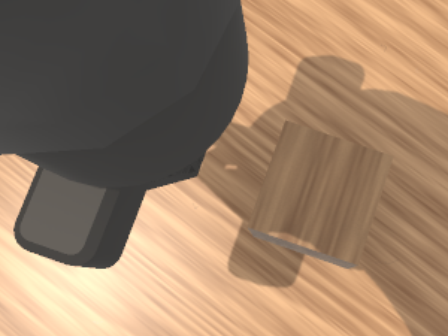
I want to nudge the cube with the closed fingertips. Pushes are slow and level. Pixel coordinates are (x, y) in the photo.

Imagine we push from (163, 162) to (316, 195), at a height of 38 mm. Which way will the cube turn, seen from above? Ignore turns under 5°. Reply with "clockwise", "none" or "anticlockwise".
none
